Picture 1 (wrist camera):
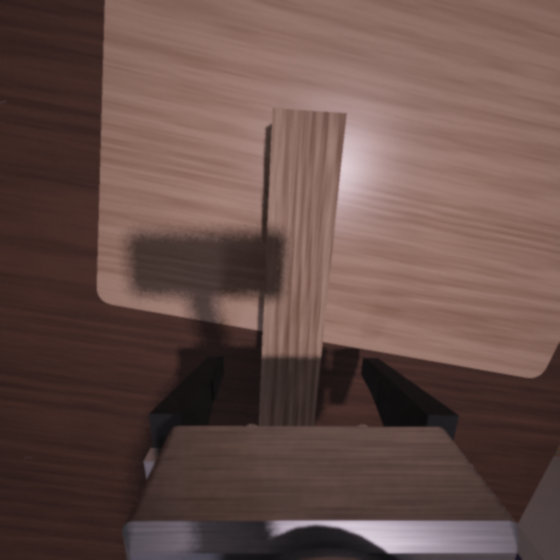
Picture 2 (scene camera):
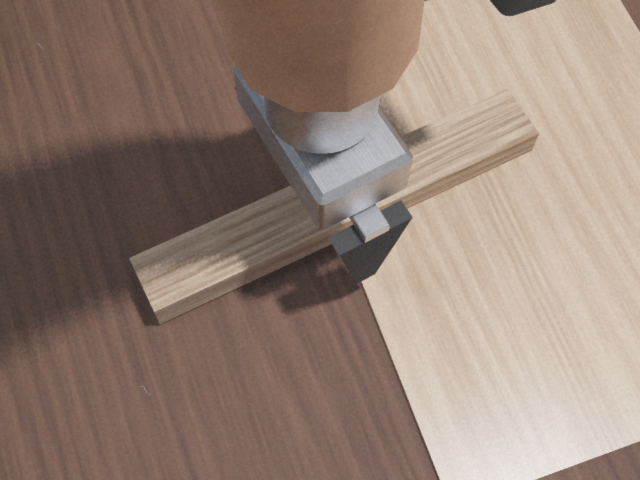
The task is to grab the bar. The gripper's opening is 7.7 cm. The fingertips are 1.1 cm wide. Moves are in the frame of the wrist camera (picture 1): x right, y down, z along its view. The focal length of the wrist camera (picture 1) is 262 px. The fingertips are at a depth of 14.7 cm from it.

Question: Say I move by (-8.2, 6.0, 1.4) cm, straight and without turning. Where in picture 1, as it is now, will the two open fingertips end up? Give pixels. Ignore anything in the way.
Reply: (94, 455) and (220, 455)

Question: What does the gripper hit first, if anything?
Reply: The bar

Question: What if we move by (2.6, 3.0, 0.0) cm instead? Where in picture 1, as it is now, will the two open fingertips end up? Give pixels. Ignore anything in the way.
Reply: (270, 418) and (407, 419)
